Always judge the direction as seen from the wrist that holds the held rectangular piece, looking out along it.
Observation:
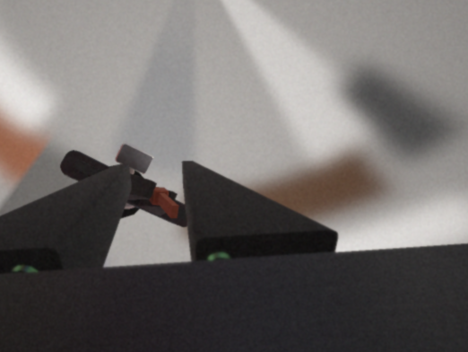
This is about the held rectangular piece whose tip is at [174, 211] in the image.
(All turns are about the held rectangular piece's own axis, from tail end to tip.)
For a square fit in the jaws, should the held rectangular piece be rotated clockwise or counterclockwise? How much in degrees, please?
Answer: 22.1 degrees counterclockwise

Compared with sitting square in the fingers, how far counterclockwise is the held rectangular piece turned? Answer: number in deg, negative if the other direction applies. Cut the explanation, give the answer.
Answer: -22.1
